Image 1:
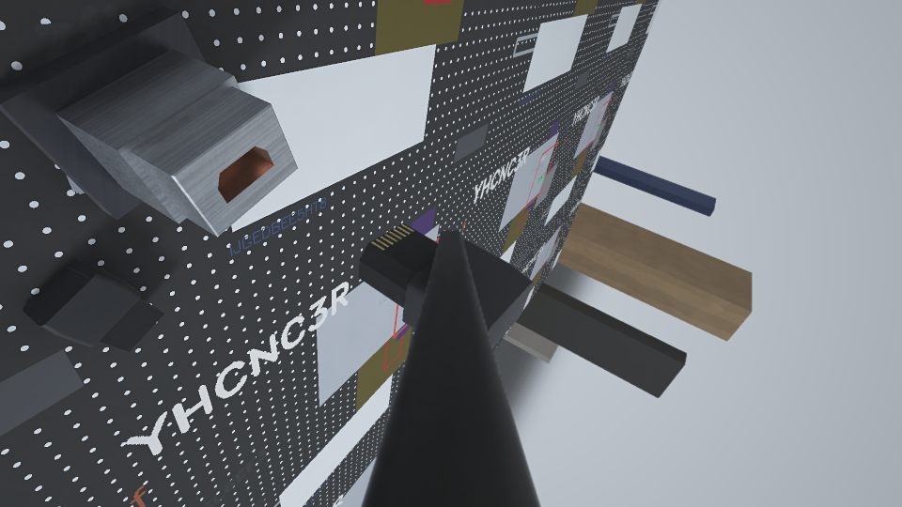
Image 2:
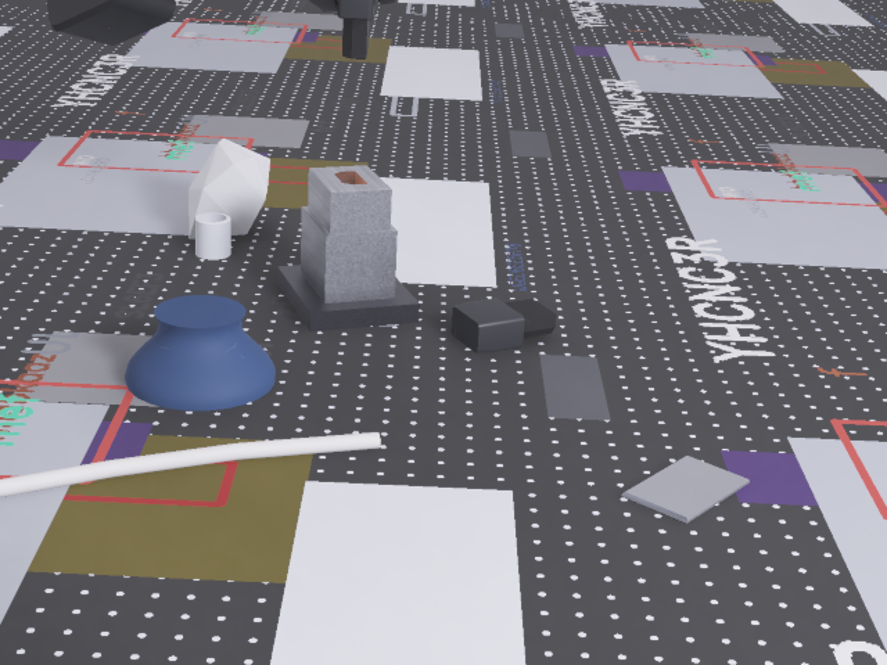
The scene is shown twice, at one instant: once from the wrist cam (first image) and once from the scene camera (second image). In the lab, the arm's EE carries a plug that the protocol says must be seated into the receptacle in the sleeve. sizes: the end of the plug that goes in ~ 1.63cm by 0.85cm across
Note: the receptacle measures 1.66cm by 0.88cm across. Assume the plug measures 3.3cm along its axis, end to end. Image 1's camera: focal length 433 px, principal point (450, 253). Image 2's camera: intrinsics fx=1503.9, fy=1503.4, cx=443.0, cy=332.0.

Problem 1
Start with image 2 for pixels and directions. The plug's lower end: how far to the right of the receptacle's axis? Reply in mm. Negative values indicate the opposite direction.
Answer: 1

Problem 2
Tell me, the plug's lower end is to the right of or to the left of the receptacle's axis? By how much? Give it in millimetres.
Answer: 1 mm right

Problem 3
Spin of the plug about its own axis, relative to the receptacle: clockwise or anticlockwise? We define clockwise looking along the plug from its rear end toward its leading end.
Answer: clockwise

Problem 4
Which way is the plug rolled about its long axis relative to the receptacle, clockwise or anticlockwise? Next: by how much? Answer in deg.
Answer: 20° clockwise

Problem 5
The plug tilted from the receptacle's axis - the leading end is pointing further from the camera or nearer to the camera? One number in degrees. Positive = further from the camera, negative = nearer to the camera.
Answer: 4

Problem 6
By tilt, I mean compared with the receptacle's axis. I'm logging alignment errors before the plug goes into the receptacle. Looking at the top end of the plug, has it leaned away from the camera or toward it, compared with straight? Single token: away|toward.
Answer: toward

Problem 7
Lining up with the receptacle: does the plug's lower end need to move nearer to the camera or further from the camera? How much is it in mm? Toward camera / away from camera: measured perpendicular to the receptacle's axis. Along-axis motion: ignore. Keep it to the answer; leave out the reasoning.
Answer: 0 mm

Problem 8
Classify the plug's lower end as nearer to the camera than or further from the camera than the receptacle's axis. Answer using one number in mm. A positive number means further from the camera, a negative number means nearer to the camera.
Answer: 0
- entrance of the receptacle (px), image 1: (244, 172)
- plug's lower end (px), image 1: (384, 247)
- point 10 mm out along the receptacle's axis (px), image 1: (272, 186)
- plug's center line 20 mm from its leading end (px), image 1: (455, 290)
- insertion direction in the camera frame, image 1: [-0.84, -0.43, 0.33]
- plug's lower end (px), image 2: (355, 52)
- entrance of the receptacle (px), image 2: (349, 177)
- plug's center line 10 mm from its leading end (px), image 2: (356, 24)
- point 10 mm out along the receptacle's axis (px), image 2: (350, 151)
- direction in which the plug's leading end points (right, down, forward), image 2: [-0.06, 0.89, 0.44]
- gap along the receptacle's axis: 45 mm
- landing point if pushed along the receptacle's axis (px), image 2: (351, 177)
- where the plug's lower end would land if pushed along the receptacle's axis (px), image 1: (246, 173)

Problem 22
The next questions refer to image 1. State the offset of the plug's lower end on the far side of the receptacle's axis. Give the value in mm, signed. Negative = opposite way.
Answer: 1

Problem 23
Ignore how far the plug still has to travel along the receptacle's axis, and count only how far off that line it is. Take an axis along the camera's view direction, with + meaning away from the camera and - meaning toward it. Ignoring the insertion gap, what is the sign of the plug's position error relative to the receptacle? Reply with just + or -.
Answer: +
